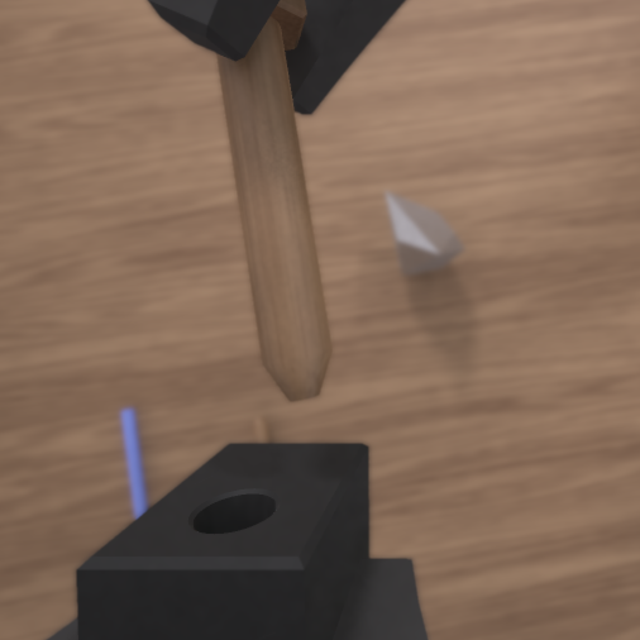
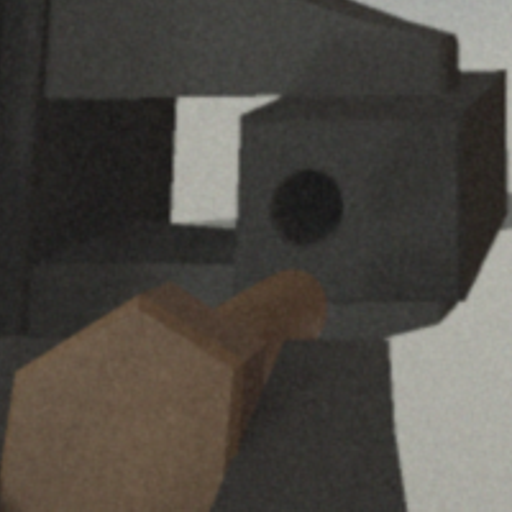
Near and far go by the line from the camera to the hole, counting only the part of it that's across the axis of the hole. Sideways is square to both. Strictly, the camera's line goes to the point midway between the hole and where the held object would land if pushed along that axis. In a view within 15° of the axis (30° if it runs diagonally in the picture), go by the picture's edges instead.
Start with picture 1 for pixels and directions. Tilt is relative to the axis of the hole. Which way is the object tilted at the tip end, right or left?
Right

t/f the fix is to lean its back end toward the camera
true

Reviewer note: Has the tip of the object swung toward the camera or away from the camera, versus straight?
The tip has swung 11° toward the camera.

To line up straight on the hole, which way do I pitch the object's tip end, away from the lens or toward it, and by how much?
Away from the lens, 11°

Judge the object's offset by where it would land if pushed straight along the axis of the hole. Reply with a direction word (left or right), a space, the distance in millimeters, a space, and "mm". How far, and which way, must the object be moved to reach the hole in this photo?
left 6.8 mm

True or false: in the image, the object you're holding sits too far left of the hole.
False

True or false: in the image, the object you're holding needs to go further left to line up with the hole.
True
